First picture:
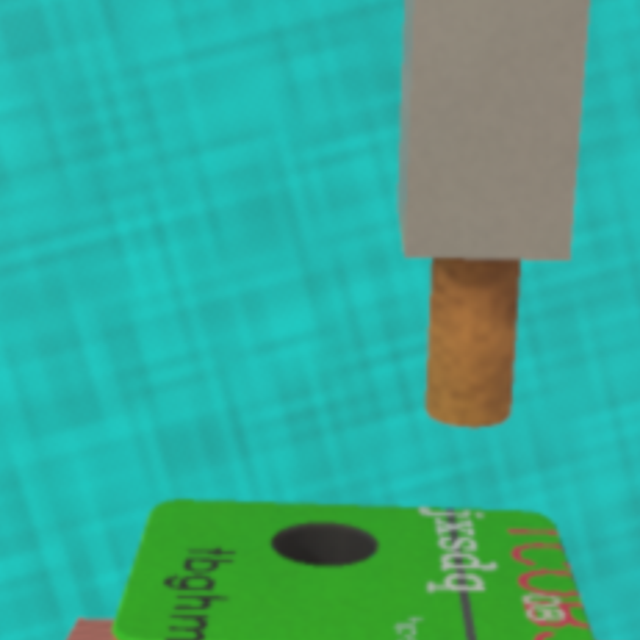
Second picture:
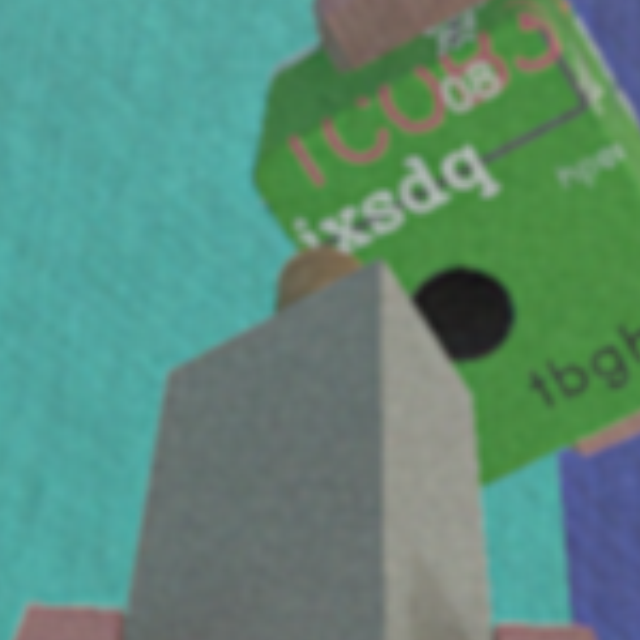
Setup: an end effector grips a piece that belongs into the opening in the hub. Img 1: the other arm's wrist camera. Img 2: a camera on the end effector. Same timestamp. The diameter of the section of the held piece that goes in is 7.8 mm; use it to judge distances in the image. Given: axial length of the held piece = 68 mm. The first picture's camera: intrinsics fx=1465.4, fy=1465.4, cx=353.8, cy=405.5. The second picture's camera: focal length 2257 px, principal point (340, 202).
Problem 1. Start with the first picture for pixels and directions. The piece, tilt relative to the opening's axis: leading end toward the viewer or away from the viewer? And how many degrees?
1 degree away

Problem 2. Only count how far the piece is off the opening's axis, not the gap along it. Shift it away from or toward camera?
Toward

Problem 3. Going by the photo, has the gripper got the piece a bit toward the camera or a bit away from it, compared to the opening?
A bit away from the camera, 6.6 mm.

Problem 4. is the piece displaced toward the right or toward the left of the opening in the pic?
toward the right

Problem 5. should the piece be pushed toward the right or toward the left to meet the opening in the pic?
toward the left
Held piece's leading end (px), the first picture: (468, 412)
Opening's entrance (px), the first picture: (324, 543)
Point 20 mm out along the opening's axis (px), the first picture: (332, 327)
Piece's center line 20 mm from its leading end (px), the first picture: (479, 195)
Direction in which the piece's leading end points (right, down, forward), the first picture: [-0.02, 0.94, 0.34]
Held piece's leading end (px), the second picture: (323, 286)
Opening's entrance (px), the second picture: (461, 315)
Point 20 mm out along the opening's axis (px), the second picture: (464, 427)
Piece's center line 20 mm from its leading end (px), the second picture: (318, 404)
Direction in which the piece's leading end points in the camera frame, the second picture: [0.01, -0.40, 0.92]
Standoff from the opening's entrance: 10.7 mm
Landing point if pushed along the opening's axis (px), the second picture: (328, 232)
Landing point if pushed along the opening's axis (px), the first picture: (460, 521)

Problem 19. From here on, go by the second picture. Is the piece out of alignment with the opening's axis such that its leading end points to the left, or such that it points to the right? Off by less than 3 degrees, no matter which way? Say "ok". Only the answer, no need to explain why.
ok

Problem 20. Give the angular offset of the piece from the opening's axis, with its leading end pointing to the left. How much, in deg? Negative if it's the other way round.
1

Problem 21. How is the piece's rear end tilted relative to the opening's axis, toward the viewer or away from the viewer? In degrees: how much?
0 degrees
